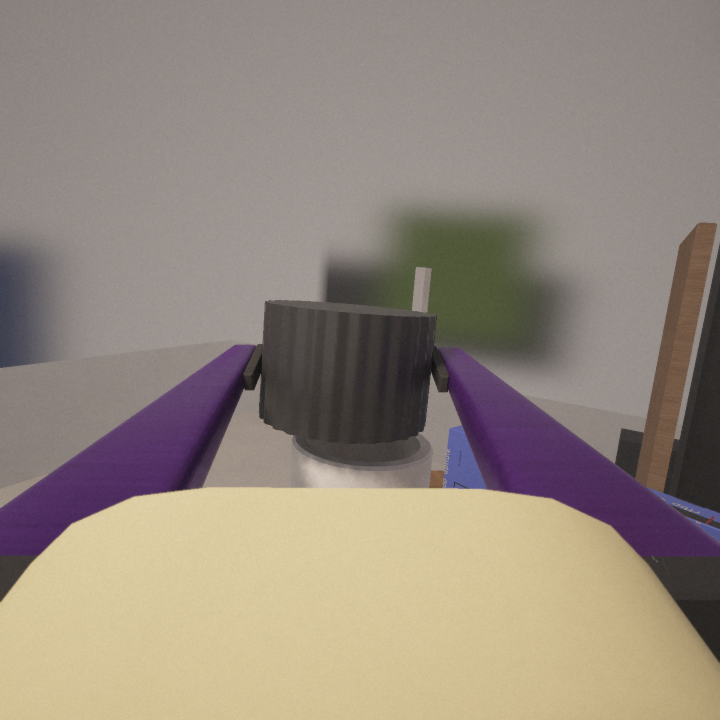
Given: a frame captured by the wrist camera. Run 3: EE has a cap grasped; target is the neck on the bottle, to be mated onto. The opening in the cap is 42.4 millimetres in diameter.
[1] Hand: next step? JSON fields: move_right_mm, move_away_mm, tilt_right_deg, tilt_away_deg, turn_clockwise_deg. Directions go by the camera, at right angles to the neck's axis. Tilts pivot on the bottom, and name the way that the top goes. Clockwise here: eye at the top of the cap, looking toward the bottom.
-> {"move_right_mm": 6.3, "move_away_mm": 6.0, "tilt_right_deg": -1, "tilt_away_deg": -2, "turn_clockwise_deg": 0}

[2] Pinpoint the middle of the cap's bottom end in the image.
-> (342, 416)

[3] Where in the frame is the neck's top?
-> (362, 439)

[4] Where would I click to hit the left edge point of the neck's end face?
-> (295, 433)

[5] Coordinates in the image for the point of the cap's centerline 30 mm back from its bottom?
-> (351, 309)

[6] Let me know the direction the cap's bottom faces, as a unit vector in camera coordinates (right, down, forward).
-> [-0.08, 0.99, 0.15]

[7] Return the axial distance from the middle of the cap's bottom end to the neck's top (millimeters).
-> 8 mm

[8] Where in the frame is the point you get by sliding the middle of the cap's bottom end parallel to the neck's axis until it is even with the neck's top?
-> (340, 444)

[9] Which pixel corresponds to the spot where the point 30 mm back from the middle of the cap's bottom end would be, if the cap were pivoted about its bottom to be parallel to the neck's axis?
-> (350, 309)
